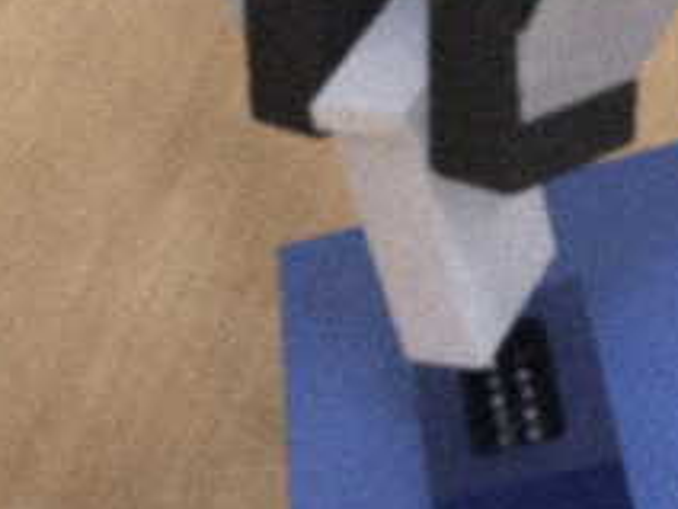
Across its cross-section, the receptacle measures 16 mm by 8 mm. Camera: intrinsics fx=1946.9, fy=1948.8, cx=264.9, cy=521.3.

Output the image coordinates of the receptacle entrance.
[508, 384]
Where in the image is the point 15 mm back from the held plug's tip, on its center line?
[440, 160]
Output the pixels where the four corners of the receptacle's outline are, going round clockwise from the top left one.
[452, 336], [543, 313], [568, 436], [471, 459]
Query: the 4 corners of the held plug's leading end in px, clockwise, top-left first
[480, 242], [558, 249], [484, 372], [403, 361]
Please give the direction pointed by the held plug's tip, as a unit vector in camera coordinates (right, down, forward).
[0.29, 0.68, 0.67]
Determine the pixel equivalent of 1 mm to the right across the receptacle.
12.1
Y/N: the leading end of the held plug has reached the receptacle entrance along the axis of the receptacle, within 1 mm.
No
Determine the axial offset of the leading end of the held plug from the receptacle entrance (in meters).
0.0046
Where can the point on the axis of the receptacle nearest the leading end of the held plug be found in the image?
[496, 343]
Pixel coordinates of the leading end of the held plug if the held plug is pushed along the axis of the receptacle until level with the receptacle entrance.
[493, 345]
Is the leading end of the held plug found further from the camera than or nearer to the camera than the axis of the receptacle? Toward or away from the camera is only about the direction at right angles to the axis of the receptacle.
Further
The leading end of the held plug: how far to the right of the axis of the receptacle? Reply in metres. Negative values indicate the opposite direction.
-0.0003
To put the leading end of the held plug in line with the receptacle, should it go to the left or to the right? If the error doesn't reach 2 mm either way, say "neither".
neither
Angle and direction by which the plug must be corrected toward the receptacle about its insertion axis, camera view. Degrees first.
31° counterclockwise
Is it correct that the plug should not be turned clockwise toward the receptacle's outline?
Yes
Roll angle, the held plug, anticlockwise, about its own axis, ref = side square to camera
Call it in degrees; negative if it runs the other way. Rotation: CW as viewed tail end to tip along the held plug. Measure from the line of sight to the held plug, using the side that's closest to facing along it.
-35
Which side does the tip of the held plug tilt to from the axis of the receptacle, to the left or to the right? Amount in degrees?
0°
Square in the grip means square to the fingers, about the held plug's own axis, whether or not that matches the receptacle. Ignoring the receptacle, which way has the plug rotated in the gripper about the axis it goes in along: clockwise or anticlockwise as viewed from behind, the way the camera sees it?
anticlockwise
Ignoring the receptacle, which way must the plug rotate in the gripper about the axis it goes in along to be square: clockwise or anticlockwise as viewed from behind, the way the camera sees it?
clockwise
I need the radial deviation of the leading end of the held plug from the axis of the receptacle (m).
0.0054
